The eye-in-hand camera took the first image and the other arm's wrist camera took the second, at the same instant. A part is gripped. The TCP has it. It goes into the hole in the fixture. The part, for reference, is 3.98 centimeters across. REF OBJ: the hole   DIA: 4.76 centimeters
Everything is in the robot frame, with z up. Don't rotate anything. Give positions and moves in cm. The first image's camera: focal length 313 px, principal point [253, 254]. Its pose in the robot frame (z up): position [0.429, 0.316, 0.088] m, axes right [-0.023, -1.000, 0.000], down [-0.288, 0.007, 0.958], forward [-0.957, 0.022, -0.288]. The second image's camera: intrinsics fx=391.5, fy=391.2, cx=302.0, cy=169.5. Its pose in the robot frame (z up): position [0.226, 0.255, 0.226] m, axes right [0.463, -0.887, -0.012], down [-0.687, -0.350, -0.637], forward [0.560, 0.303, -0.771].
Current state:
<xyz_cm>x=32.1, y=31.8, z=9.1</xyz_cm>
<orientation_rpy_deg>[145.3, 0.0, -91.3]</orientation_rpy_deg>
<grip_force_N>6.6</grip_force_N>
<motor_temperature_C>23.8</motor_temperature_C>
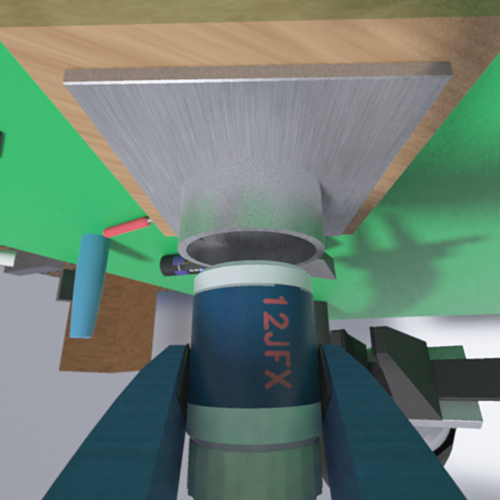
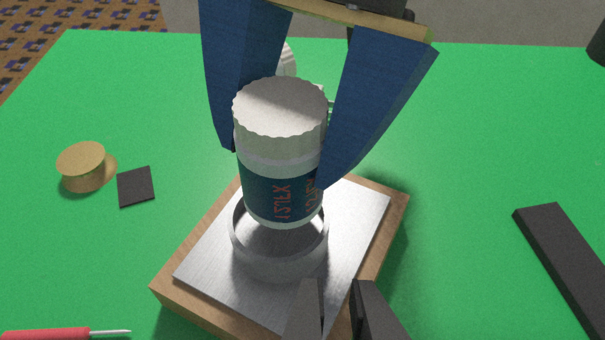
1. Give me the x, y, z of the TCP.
x=32.1, y=31.8, z=9.1
